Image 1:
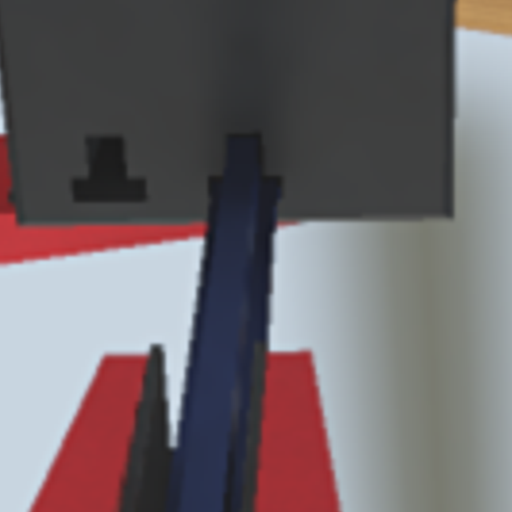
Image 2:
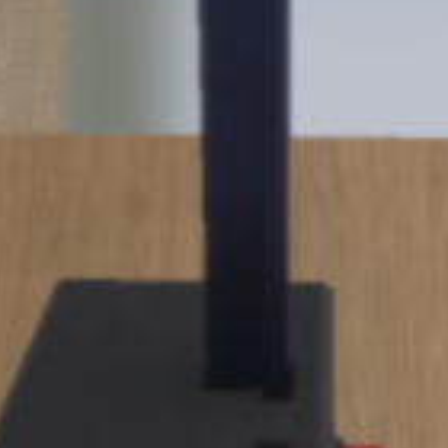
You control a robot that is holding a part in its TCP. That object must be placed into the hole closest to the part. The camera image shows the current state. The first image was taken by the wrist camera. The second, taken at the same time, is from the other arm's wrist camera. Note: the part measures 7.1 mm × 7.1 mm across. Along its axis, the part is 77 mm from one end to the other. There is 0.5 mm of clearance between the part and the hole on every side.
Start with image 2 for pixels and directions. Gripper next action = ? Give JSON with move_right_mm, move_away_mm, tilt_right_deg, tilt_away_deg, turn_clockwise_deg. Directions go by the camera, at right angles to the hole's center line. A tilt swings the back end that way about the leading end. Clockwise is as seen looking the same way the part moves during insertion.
{"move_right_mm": 0.0, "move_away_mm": 0.0, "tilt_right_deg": 0, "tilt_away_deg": 0, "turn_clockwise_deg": 0}
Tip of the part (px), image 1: (244, 167)
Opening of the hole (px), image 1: (244, 166)
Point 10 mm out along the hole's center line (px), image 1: (240, 208)
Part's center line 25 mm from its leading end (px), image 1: (232, 281)
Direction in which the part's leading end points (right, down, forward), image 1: [-0.04, -0.48, 0.88]
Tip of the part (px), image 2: (248, 377)
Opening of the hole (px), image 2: (248, 379)
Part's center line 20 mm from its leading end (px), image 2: (245, 159)
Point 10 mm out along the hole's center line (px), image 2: (247, 274)
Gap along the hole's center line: 0 mm
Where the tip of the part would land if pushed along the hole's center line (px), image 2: (248, 379)
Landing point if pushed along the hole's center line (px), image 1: (244, 166)

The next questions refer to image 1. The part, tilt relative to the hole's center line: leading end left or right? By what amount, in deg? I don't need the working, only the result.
0 degrees

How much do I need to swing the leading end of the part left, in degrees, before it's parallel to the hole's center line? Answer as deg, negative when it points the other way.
0
